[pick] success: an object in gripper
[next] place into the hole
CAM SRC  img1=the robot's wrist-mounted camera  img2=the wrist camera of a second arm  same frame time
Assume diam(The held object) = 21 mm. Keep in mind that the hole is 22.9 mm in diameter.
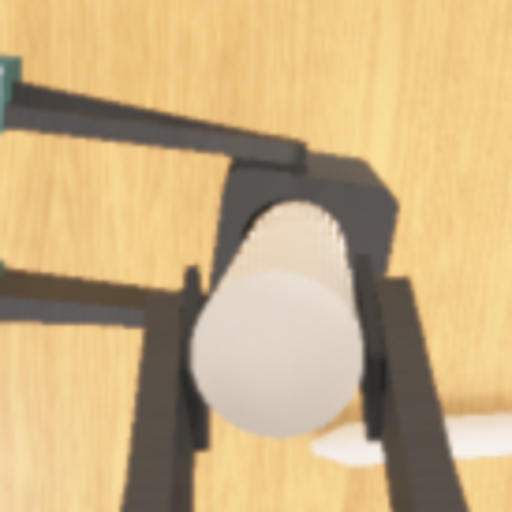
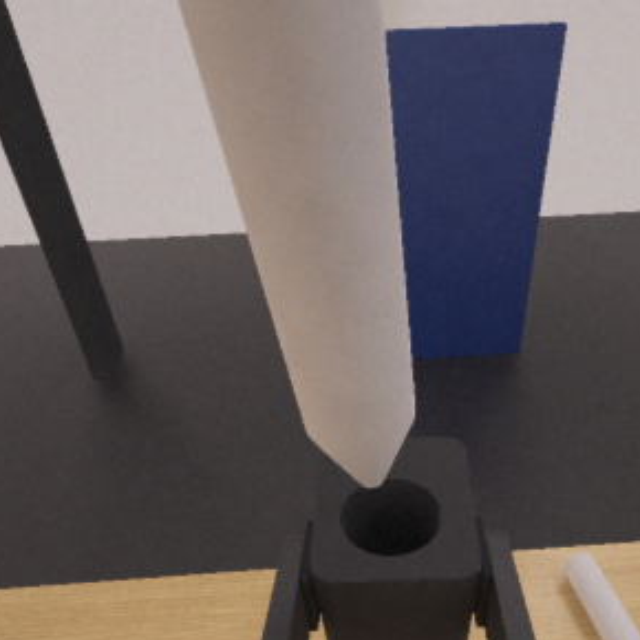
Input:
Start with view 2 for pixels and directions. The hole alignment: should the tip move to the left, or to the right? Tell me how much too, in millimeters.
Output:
Right, 3.7 mm
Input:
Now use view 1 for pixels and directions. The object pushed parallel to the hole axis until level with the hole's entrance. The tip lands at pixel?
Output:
(296, 231)
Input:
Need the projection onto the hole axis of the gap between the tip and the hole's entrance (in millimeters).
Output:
9.9 mm
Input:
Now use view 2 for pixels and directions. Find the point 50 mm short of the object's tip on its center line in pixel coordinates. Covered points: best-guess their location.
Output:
(329, 252)
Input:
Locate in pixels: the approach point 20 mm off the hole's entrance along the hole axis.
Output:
(388, 449)
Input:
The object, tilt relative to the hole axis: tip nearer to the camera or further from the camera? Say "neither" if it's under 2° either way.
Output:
Further
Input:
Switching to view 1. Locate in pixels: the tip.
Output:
(297, 239)
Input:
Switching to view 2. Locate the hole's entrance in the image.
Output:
(390, 515)
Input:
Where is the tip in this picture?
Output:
(371, 478)
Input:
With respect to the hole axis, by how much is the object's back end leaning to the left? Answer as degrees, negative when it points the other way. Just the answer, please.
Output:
4
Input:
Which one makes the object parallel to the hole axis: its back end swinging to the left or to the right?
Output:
Right
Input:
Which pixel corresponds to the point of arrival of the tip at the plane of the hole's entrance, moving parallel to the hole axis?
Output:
(373, 509)
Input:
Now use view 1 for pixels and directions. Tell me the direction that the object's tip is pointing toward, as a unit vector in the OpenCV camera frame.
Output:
[0.10, -0.17, 0.98]
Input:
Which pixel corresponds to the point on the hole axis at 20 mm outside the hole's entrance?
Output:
(288, 263)
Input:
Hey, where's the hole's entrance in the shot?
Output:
(286, 245)
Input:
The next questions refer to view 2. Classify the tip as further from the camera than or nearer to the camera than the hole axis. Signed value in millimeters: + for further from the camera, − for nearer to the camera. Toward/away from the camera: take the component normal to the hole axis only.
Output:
2.0
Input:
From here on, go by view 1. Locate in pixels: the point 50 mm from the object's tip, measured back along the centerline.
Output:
(291, 273)
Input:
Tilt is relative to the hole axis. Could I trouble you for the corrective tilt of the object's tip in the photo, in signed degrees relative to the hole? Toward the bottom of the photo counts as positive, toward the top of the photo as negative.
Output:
-5°
